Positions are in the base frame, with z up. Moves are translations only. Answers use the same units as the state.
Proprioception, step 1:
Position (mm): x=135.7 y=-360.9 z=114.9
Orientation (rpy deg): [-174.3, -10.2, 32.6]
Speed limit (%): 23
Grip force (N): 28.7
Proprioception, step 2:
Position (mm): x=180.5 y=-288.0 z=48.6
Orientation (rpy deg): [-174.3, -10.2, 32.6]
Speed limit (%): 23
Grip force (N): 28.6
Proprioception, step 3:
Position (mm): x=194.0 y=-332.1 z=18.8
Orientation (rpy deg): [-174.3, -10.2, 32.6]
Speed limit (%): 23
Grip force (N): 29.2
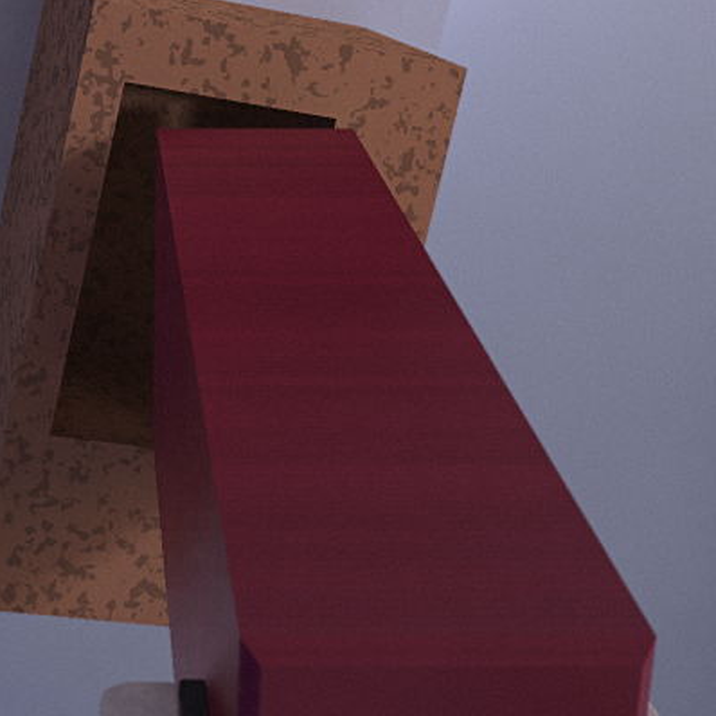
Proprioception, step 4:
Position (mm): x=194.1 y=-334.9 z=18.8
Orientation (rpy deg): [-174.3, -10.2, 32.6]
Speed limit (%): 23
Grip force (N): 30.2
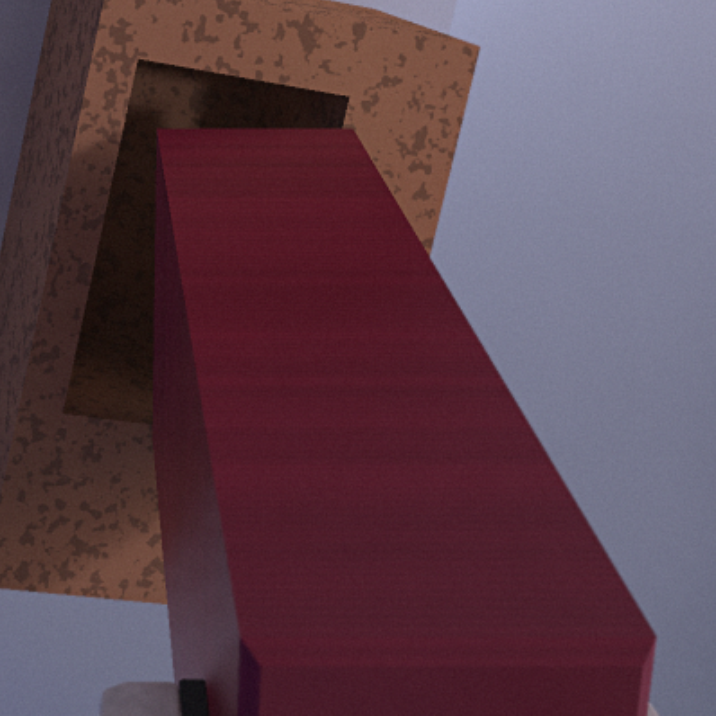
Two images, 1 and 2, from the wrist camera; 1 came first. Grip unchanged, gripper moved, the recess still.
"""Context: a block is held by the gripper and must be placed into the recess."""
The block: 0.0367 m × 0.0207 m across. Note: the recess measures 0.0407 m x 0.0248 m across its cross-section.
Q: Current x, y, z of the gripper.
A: x=194.1 y=-334.9 z=18.8
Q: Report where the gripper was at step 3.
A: x=194.0 y=-332.1 z=18.8
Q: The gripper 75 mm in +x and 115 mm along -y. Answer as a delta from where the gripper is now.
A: x=75.0 y=-115.0 z=0.0
